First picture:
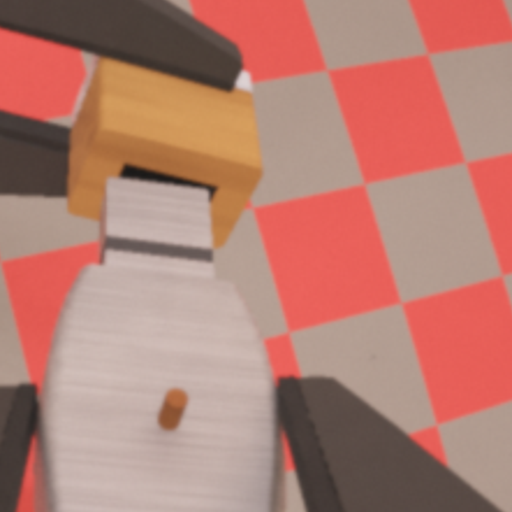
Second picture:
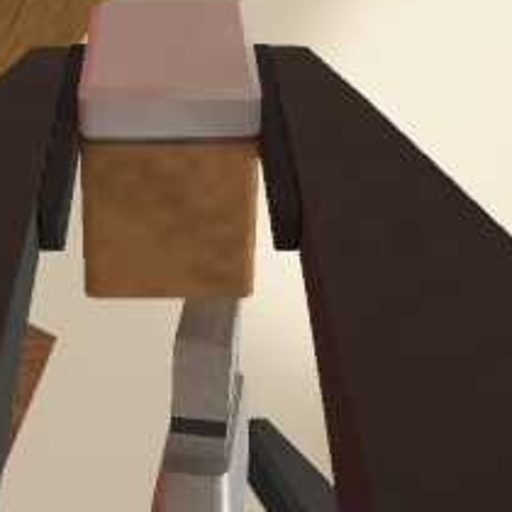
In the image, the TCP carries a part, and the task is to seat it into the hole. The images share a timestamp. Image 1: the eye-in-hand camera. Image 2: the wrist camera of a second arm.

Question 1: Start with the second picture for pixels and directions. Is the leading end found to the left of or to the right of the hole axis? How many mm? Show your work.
Leading end at [210, 306], hole at [169, 234]
Gap along the axis ≈ 7.6 mm
Pushed straight in, it lands at [211, 251]
Its miss has a component of 42.7 px right
Scale that way ≈ 8.99 px/mm
Offset = 42.7 / 8.99 = 4.7 mm
Answer: 4.7 mm right

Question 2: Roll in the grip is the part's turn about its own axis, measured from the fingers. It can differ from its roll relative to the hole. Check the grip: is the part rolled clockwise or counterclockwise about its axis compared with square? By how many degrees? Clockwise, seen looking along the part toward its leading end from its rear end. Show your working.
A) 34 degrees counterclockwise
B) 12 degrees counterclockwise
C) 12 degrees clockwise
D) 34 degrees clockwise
Across its leading end, its midline runs from [183, 303] to [237, 308]
Square in the fingers, that would run from [185, 300] to [236, 311]
So it's rolled about 12° clockwise
Answer: C

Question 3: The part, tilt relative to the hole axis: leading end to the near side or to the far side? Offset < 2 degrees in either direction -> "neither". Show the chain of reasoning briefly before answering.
Leading end at [210, 306]
30 mm back along its center line: [199, 491]
If it were straight, that would be at [204, 492]
The difference has a component of 0.3 px to the far side
At about 5.36 px/mm, that's 0.3 / 5.36 = 0.1 mm
Its rear end leans asin(0.1 / 30) = 0° that way
Answer: neither

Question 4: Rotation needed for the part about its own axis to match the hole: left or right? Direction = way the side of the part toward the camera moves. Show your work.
Across its leading end, its midline runs from [183, 303] to [237, 308]
Matched to the hole, that would run from [183, 305] to [237, 306]
So it's rolled about 8° left
Answer: Right

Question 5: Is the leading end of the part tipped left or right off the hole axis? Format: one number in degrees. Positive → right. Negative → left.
1
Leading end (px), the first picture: [153, 199]
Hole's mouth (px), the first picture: [164, 191]
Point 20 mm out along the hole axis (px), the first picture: [168, 293]
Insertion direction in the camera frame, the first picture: [0.00, -0.71, 0.70]
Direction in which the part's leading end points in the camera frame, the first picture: [0.01, -0.72, 0.69]
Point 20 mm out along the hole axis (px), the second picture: [168, 371]
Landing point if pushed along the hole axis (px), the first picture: [152, 163]
